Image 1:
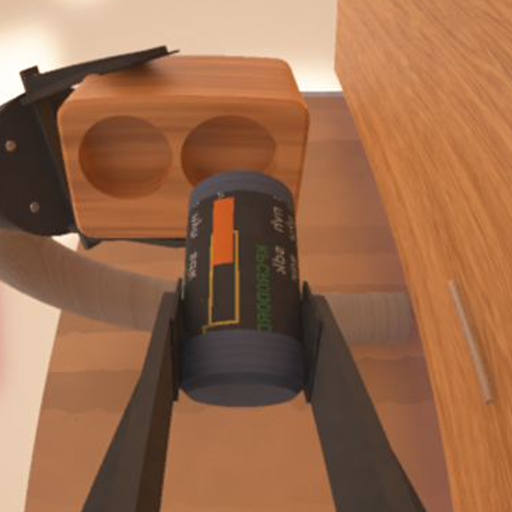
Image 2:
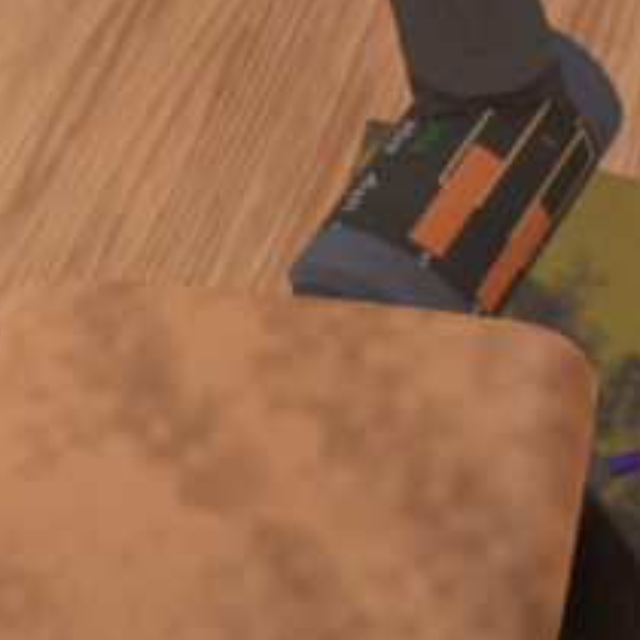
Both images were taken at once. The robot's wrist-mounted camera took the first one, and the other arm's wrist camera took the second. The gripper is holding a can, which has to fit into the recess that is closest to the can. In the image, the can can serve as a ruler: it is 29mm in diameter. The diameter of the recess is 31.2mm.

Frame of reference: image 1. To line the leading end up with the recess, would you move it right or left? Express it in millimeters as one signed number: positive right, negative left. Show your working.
Leading end at [241, 198], recess at [229, 159]
Gap along the axis ≈ 23.0 mm
Pushed straight in, it lands at [240, 160]
Its miss has a component of 10.4 px right
Scale that way ≈ 3.17 px/mm
Offset = 10.4 / 3.17 = 3.3 mm
So: -3.3

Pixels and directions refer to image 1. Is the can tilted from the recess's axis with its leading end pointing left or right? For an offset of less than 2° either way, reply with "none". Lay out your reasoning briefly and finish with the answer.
Leading end at [241, 198]
50 mm back along its center line: [241, 374]
If it were straight, that would be at [244, 333]
The difference has a component of 1.9 px left
At about 4.64 px/mm, that's 1.9 / 4.64 = 0.4 mm
Its tail end leans asin(0.4 / 50) = 0° that way
So: none

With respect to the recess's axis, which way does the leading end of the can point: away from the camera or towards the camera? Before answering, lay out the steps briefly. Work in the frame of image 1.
If it were straight, the can would be seen about 32° from end-on
It's seen about 53° from end-on
Its tail end leans 53 - 32 = 21° away from the camera, so its leading end points towards the camera
So: Towards
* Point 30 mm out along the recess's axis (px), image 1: [229, 211]
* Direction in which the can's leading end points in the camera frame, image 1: [0.01, -0.94, 0.34]
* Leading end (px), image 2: [365, 337]
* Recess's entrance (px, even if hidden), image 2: [325, 480]
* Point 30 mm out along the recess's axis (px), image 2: [369, 283]
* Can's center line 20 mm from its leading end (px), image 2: [437, 233]
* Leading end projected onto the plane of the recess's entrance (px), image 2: [331, 488]
